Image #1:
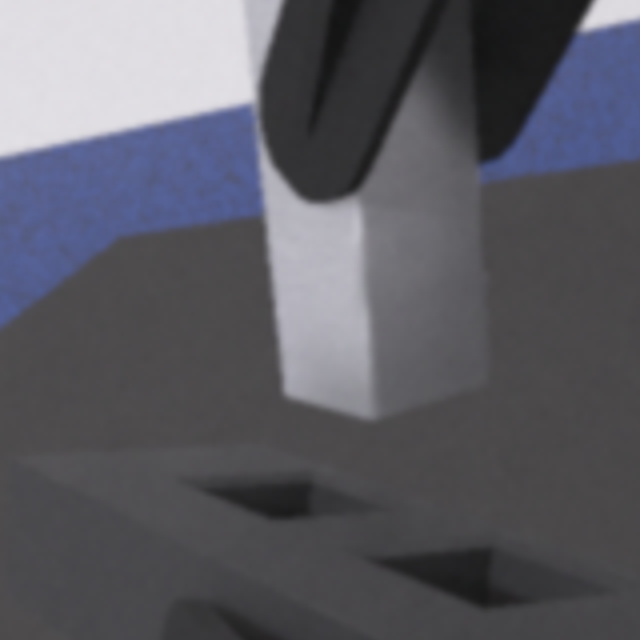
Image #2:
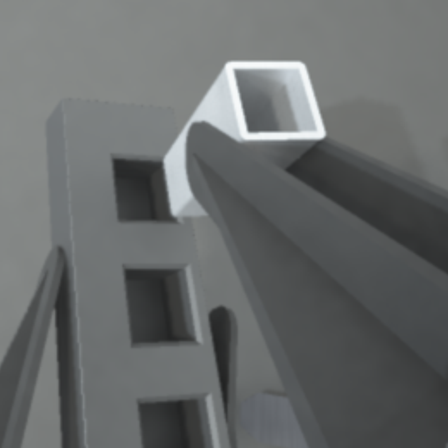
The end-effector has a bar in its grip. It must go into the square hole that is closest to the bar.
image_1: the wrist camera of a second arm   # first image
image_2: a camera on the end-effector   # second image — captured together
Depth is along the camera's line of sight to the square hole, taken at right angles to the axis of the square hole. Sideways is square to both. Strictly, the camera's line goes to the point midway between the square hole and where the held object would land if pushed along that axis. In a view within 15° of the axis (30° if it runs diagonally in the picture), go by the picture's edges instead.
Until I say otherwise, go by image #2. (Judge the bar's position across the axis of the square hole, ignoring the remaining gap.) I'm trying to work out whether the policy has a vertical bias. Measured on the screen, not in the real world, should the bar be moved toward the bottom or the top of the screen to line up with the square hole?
Top
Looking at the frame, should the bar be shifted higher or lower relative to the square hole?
Higher
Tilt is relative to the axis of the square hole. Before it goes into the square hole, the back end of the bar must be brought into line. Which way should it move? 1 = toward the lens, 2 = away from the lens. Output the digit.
2
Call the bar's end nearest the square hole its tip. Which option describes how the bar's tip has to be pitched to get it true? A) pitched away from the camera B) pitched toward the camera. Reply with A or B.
B
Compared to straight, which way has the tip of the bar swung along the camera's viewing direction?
Away from the camera
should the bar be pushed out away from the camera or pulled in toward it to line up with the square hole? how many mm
pulled in toward the camera, 7.4 mm
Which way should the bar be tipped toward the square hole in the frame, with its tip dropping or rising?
rising
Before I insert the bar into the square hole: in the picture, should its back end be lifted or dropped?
Dropped
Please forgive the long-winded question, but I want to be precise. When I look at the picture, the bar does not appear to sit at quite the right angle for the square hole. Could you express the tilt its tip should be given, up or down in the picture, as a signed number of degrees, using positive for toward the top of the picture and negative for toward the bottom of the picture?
+7°
